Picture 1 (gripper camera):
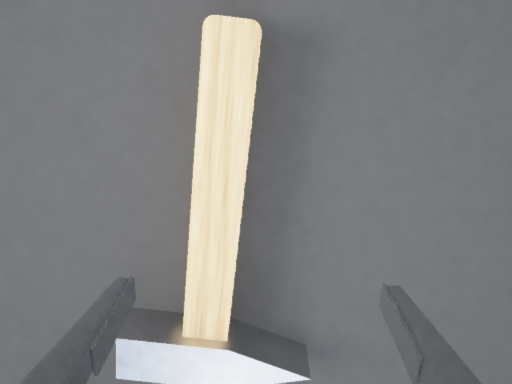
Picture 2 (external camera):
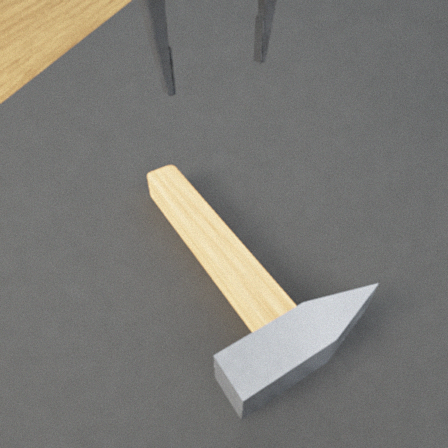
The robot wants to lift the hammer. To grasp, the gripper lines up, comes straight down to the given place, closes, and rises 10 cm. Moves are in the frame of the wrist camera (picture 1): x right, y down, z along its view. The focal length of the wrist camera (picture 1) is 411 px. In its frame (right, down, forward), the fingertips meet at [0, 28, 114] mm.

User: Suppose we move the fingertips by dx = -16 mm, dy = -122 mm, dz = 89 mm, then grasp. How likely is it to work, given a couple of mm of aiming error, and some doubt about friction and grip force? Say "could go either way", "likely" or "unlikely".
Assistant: unlikely

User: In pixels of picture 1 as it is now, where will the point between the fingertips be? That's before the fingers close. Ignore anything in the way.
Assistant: [224, 1]

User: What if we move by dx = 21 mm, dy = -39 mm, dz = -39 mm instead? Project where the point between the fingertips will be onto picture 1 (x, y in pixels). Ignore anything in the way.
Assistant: [375, 130]

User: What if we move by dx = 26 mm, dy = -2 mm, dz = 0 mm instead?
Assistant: [351, 283]
